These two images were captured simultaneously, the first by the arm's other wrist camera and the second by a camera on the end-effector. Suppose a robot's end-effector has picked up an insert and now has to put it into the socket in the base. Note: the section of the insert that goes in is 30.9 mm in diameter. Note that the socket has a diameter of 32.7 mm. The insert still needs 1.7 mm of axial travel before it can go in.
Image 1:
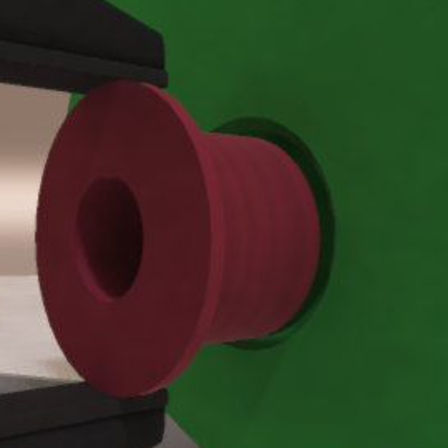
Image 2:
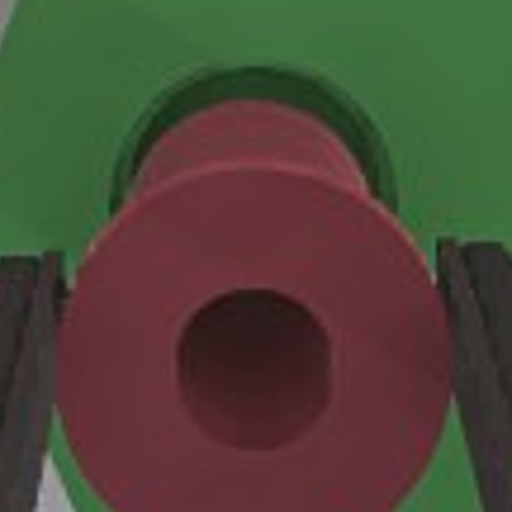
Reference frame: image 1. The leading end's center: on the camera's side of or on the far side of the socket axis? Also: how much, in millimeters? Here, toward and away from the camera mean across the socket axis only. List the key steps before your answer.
Image 1: leading end at [238, 237], socket at [239, 233]
Image 2: leading end at [249, 224], socket at [253, 203]
Let g be the gap along the axis, d the offset away from image 1's camera, and s the offset downward in image 1
s ≈ 0.6 mm
In image 1 it looks 0.2 mm out along the axis: 0.72 g + 0.7 d = 0.2
In image 2 it looks 2.2 mm out along the axis: 0.51 g - 0.86 d - 0.01 s = 2.2
Solving: g = 1.8 mm, d = -1.5 mm
Final answer: Camera's side, 1.5 mm
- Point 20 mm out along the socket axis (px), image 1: [136, 233]
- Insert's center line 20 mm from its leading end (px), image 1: [132, 238]
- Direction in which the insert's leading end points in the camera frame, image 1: [0.83, 0.00, 0.56]
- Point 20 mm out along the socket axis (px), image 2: [257, 313]
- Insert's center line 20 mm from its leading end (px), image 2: [253, 339]
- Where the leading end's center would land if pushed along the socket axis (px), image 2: [249, 215]
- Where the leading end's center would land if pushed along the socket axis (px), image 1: [246, 237]
